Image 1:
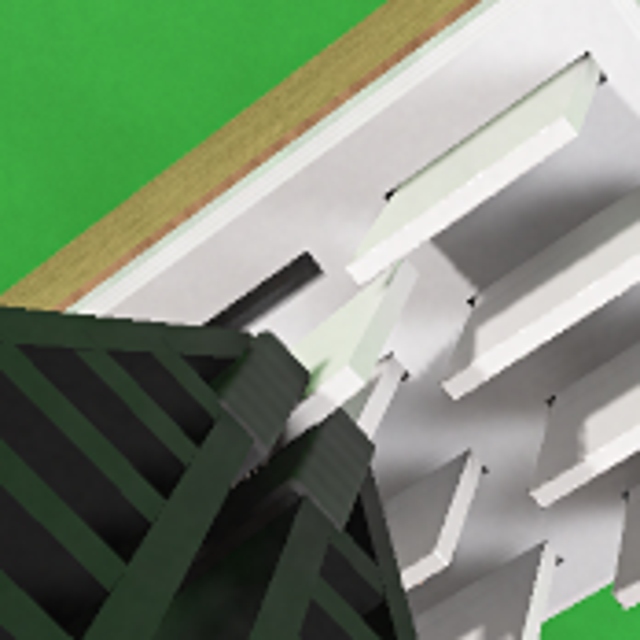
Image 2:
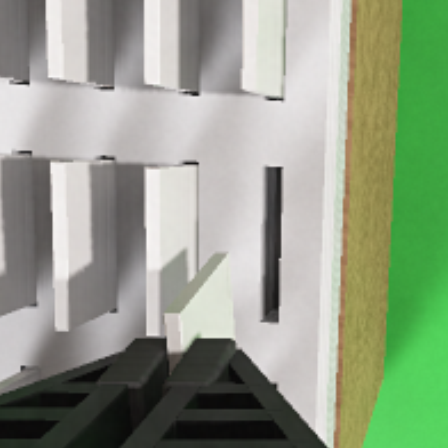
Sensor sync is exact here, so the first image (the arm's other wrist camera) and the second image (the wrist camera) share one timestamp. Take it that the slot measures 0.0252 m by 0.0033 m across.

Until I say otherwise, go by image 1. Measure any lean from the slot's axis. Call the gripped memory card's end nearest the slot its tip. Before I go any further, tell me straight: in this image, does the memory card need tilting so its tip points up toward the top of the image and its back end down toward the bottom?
Yes

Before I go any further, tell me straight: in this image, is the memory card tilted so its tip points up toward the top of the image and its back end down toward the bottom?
No

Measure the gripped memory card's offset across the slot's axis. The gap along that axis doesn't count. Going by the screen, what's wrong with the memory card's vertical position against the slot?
It's high

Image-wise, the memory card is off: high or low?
High

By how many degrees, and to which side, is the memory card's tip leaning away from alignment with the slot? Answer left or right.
4 degrees, left

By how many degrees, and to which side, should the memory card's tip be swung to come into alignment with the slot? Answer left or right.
4 degrees, right

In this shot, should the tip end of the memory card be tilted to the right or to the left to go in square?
It should be tilted to the right.

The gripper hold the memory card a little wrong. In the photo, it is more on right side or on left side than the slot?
Right side

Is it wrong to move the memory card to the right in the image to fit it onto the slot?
Yes

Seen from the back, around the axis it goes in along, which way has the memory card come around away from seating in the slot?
Counterclockwise

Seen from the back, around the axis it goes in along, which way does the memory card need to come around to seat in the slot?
Clockwise

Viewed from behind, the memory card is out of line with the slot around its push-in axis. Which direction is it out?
Counterclockwise
